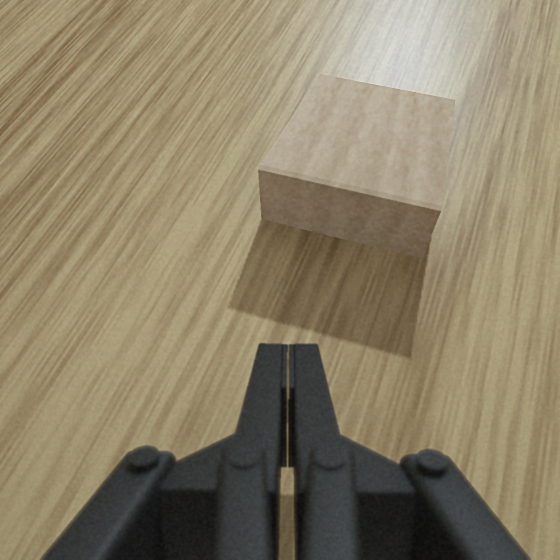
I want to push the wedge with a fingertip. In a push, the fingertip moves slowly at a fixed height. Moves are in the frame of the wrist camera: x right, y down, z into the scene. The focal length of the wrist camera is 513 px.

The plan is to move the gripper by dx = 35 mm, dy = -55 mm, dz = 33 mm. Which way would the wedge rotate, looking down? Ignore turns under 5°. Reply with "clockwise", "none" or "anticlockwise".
anticlockwise

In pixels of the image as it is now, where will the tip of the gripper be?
[402, 178]

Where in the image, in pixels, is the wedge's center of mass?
[361, 160]

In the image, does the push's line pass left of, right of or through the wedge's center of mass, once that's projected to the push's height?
Right of it
